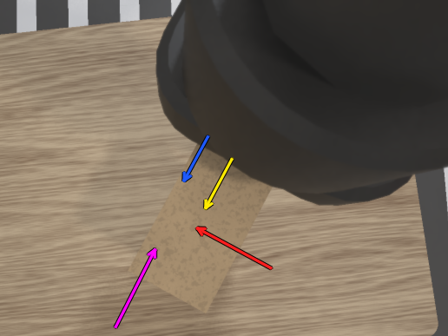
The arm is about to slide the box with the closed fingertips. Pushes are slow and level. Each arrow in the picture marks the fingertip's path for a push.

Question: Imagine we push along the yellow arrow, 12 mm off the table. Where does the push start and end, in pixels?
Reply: From (231, 158) to (205, 208)

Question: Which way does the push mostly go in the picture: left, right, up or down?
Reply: down

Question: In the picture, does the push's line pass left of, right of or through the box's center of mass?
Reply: Through it

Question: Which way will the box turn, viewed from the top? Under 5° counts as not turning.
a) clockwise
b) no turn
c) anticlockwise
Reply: b
